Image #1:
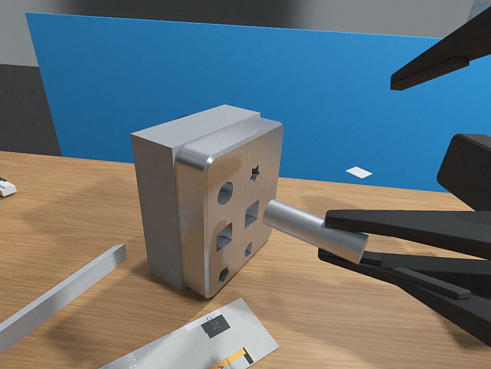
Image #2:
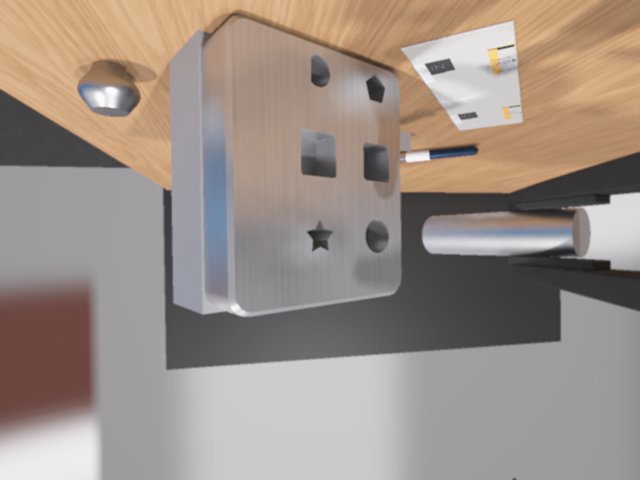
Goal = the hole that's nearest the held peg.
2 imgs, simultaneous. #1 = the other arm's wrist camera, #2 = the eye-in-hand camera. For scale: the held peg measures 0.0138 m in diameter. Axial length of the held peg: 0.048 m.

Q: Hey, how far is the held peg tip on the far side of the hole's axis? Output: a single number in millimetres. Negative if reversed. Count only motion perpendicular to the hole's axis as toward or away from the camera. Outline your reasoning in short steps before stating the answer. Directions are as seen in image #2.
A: Image #2: tip at (433, 234), hole at (377, 236)
Image #1: tip at (269, 211), hole at (225, 193)
Let g be the gap along the axis, d the offset away from image #2's camera, and s the offset downward in image #2
s ≈ -0.2 mm
In image #2 it looks 20.6 mm out along the axis: 0.73 g + 0.69 d = 20.6
In image #1 it looks 24.3 mm out along the axis: 0.86 g - 0.41 d - 0.3 s = 24.3
Solving: g = 28.2 mm, d = 0.0 mm
=> 0.0

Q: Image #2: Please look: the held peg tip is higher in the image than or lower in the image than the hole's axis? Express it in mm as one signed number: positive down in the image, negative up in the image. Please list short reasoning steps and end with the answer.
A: Tip at (433, 234), hole at (377, 236)
Gap along the axis ≈ 28.1 mm
Pushed straight in, it lands at (377, 235)
Its miss has a component of 0.5 px up in the image
Scale that way ≈ 2.36 px/mm
Offset = 0.5 / 2.36 = 0.2 mm
=> -0.2

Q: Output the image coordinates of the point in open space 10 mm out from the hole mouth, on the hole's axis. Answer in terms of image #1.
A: (240, 199)

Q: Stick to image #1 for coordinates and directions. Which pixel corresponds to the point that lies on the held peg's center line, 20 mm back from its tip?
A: (305, 226)

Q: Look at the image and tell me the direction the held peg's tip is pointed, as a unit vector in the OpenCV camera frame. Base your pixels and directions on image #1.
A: [-0.83, -0.31, 0.46]

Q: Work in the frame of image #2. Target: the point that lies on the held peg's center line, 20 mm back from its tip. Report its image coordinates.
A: (485, 234)

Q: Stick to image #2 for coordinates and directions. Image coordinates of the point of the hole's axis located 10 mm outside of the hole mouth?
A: (395, 235)

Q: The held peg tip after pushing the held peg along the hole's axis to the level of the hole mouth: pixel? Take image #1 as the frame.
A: (225, 194)
